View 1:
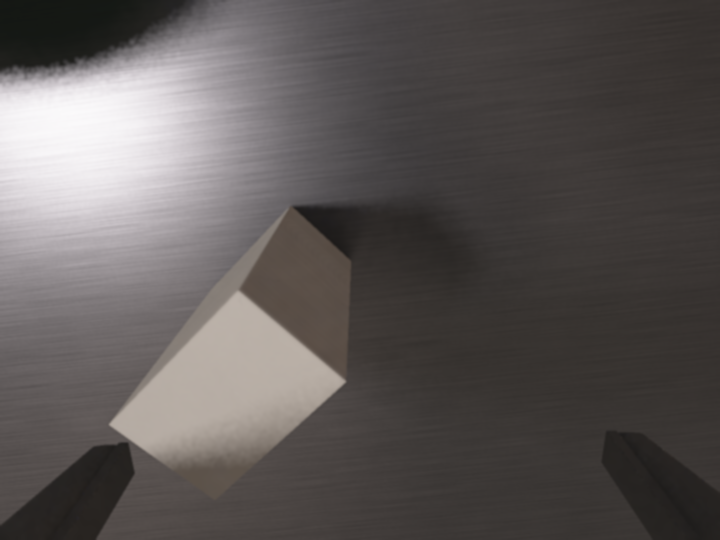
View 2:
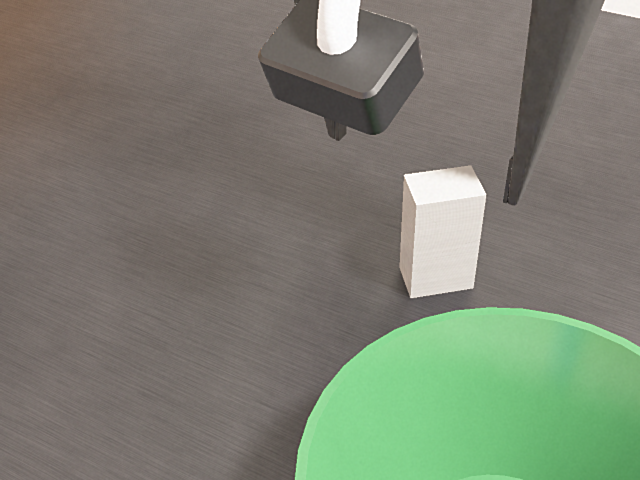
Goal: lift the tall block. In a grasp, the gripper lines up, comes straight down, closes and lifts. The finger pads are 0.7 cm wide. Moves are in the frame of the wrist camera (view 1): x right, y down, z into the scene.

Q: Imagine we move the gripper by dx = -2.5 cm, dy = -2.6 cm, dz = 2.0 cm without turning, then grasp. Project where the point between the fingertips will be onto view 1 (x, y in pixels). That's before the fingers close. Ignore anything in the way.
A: (258, 307)

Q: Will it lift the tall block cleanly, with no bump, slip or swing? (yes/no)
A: yes

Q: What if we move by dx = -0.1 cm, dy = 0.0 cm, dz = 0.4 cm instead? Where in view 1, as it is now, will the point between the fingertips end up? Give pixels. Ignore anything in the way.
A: (363, 445)

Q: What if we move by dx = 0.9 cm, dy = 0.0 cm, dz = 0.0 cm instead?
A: (415, 451)

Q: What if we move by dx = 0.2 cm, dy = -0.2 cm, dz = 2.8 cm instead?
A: (375, 402)

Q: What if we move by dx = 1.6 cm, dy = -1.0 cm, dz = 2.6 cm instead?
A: (433, 374)

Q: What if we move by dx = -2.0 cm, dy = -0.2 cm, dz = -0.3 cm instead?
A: (257, 448)
